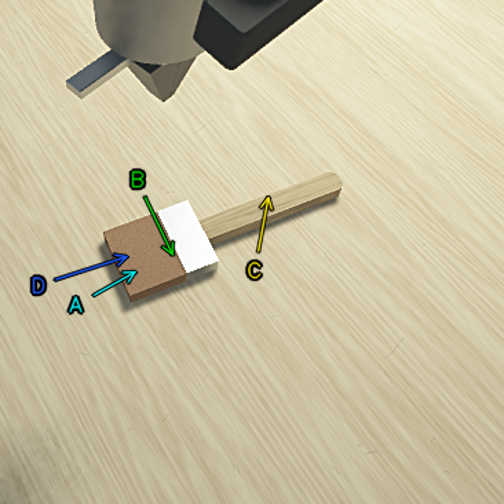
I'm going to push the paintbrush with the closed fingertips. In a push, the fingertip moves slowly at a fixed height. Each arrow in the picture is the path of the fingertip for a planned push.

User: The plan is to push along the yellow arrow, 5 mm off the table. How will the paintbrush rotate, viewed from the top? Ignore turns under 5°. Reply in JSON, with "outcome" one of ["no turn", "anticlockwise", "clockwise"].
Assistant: {"outcome": "anticlockwise"}

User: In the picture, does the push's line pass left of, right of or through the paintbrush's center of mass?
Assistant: Right of it

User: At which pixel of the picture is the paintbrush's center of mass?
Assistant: (203, 233)

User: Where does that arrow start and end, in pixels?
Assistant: From (258, 251) to (268, 197)
